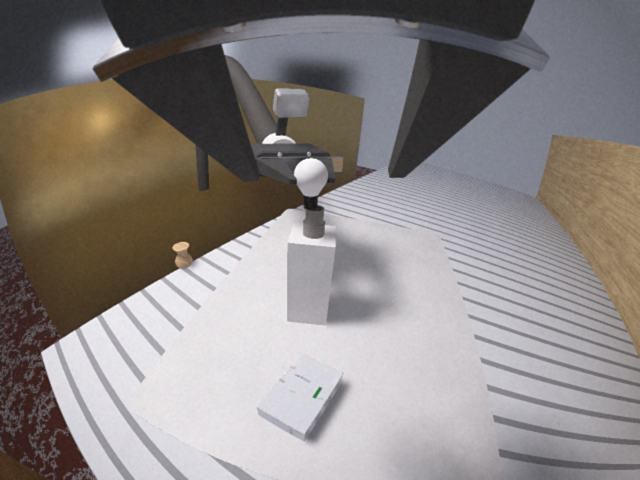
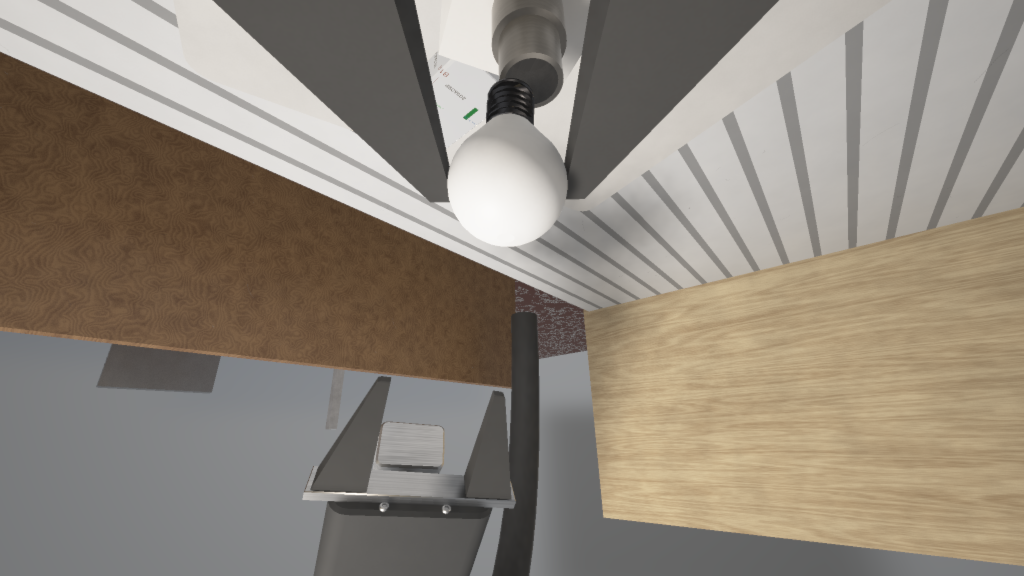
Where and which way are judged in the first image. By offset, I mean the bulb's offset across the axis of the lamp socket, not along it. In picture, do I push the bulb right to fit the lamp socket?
Yes
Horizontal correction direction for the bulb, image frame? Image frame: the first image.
right
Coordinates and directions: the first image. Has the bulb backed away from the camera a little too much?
No
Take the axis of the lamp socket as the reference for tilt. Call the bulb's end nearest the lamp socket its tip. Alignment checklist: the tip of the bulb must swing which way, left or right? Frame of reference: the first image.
left
